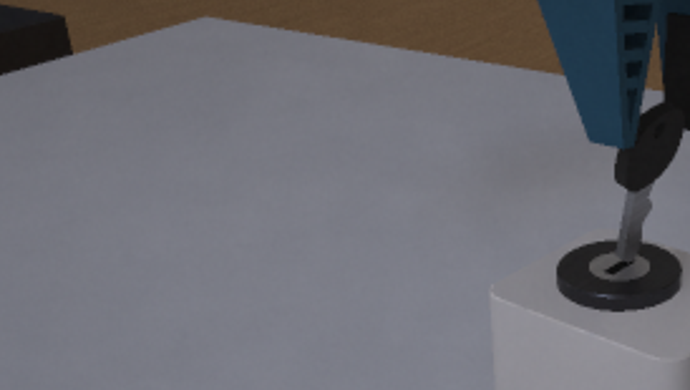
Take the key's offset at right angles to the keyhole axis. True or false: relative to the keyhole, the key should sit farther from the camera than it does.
False
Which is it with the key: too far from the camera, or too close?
Too far from the camera, 3.0 mm.
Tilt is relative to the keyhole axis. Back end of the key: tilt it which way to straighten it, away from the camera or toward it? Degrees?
Away from the camera, 18°
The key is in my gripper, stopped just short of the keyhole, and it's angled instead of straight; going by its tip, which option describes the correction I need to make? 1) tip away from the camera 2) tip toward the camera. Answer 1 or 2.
2
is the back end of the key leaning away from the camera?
no
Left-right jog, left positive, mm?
2.1 mm
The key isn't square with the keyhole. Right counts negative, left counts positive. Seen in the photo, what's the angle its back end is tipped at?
-8°
